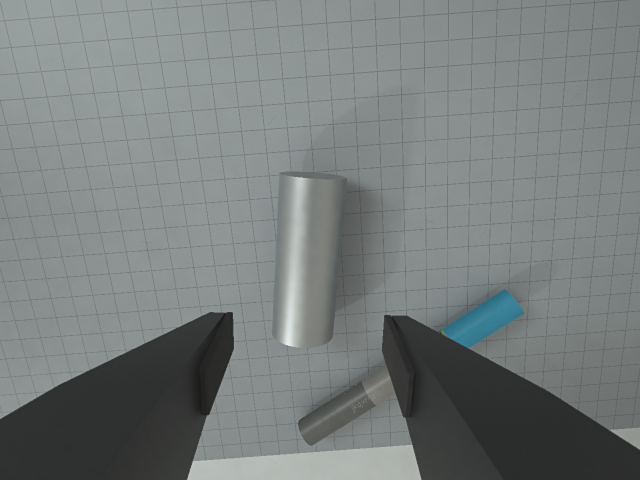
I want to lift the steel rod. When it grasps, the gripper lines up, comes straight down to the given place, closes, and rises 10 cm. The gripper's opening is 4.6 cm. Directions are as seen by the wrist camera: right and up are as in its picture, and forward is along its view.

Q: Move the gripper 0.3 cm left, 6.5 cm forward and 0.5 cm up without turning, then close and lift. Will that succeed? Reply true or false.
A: false

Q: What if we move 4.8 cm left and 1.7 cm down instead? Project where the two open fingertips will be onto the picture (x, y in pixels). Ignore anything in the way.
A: (77, 384) and (228, 386)

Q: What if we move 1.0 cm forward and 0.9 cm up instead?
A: (240, 296) and (378, 299)
